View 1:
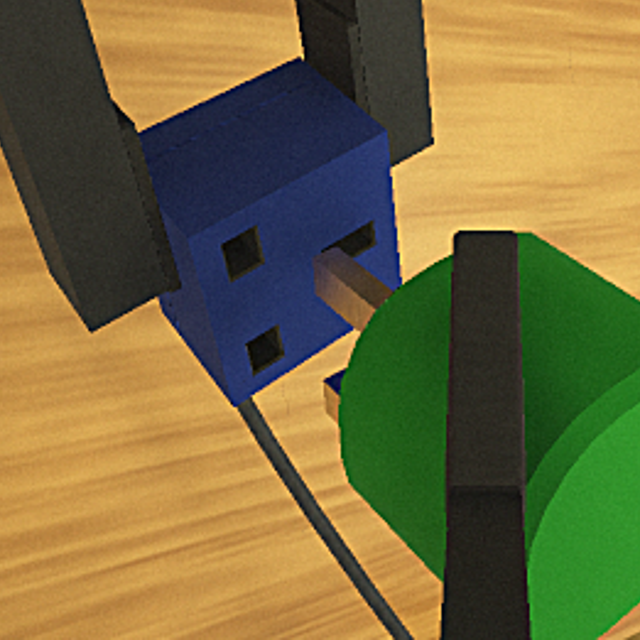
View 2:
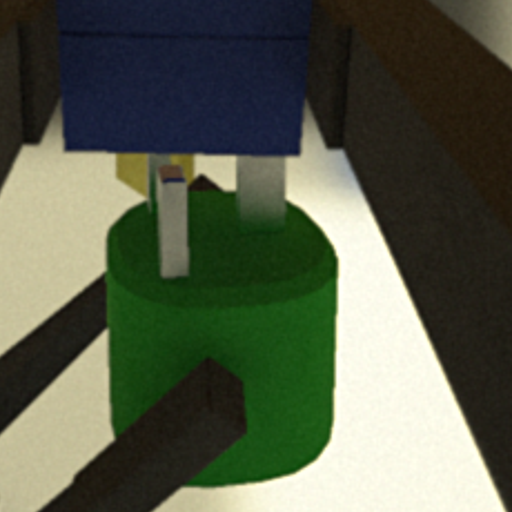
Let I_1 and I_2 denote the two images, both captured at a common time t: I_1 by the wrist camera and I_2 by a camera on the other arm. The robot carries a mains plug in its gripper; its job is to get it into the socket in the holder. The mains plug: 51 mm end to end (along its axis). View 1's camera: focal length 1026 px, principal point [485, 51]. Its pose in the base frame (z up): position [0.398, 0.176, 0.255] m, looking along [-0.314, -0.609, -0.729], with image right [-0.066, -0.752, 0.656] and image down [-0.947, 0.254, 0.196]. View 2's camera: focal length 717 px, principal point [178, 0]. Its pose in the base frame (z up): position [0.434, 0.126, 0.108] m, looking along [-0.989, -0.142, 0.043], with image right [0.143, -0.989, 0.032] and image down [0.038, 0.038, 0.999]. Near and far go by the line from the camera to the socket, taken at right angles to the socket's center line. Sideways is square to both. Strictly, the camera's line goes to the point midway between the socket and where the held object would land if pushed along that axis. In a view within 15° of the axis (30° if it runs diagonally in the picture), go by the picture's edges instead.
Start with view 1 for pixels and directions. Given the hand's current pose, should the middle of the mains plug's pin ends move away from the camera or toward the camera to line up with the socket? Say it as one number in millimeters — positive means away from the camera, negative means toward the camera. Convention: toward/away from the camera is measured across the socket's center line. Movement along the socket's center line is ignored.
-4.7
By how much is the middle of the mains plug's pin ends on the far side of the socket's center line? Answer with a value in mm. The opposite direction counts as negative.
+4.7
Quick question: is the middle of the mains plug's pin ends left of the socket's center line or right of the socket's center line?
right
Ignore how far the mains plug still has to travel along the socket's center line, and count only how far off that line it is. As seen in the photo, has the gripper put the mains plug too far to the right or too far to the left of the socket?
It has put it too far to the right.
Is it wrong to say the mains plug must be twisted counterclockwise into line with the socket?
No
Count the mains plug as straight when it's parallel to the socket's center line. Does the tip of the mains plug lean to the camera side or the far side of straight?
It leans to the far side, by 7.9°.
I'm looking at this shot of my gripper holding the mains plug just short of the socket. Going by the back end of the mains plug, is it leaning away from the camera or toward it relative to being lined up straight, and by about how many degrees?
Toward the camera, 7.9°
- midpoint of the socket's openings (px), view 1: [309, 271]
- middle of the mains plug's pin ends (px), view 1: [381, 303]
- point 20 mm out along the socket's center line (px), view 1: [385, 353]
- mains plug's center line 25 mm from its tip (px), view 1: [489, 391]
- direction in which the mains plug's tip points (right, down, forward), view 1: [-0.65, -0.31, 0.69]
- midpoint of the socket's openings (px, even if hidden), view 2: [184, 94]
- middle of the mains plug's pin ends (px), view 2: [218, 143]
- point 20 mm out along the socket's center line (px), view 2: [183, 198]
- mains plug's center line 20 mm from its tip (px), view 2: [218, 250]
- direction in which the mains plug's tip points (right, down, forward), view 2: [-0.01, -0.99, -0.16]
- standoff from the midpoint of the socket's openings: 10.4 mm
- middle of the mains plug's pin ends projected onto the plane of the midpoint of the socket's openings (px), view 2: [220, 88]
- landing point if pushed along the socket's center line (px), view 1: [343, 263]
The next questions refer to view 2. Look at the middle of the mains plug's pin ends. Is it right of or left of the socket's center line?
right
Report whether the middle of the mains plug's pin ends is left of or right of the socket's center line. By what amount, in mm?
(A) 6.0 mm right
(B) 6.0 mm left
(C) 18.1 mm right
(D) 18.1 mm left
A
